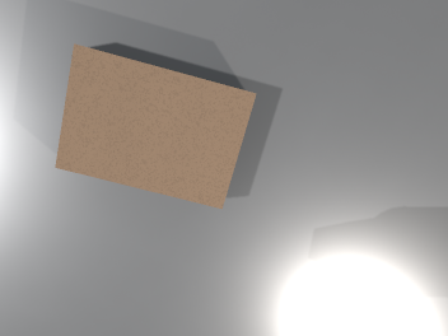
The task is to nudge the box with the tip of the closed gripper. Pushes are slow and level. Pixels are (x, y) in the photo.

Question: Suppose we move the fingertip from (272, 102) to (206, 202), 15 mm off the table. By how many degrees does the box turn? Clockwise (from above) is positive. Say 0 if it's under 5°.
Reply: 40
